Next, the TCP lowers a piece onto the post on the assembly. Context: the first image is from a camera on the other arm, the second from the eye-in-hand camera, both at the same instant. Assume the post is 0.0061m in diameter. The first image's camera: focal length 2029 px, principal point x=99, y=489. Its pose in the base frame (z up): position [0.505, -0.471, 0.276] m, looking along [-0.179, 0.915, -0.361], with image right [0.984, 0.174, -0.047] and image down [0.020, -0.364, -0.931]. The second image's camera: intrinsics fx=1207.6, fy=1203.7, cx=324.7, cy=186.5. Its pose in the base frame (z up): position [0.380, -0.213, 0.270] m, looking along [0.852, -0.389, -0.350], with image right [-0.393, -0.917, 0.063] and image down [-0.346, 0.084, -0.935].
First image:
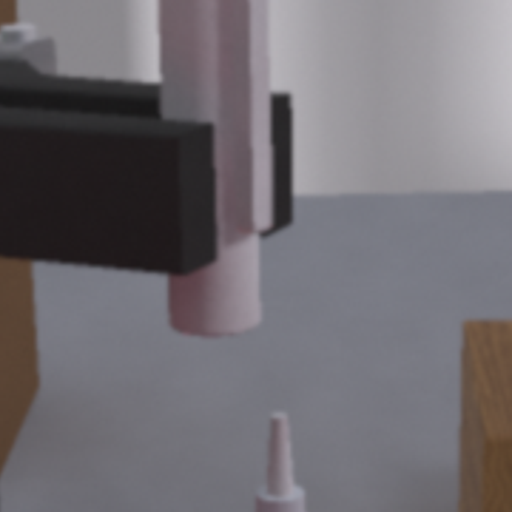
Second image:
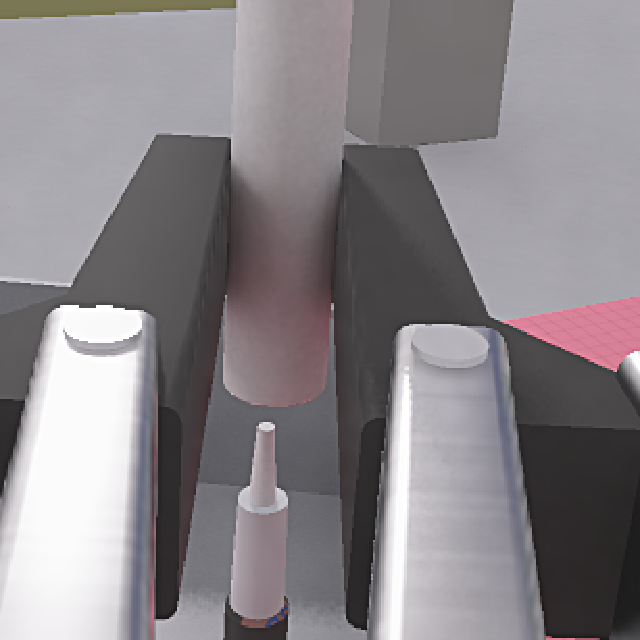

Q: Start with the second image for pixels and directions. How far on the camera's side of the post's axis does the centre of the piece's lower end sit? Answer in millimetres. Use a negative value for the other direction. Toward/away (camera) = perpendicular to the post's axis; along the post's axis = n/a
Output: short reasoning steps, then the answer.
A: The second image: lower end at x=274, y=381, post at x=266, y=426
The first image: lower end at x=214, y=324, post at x=278, y=415
Let g be the gap along the axis, d the offset away from the second image's camera, and s the offset to the right in the second image
s ≈ 0.6 mm
In the second image it looks 4.4 mm out along the axis: 0.85 g + 0.53 d = 4.4
In the first image it looks -7.1 mm across the axis (right is positive): 0.88 d - 0.47 s = -7.1
Solving: g = 10.0 mm, d = -7.7 mm
Answer: 7.7
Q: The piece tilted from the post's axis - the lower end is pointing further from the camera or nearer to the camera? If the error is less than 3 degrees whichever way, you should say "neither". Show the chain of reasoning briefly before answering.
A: Lower end at x=274, y=381
30 mm back along its center line: x=290, y=90
If it were straight, that would be at x=290, y=90
The difference has a component of 0.0 px nearer to the camera
At about 3.06 px/mm, that's 0.0 / 3.06 = 0.0 mm
Its top leans asin(0.0 / 30) = 0° that way
Answer: neither
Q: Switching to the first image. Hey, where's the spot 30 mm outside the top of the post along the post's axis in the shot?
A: x=274, y=151
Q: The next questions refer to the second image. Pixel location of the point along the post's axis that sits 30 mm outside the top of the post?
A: x=280, y=165
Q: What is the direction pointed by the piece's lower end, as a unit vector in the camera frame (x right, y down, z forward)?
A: [-0.06, 0.93, 0.35]
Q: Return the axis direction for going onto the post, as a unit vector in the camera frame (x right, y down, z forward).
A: [-0.06, 0.93, 0.35]
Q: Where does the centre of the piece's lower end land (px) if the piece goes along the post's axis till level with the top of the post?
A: x=269, y=467
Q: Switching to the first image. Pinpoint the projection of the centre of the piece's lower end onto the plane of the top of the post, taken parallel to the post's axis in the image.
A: x=216, y=407
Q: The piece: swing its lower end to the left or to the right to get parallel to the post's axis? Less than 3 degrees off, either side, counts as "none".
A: none
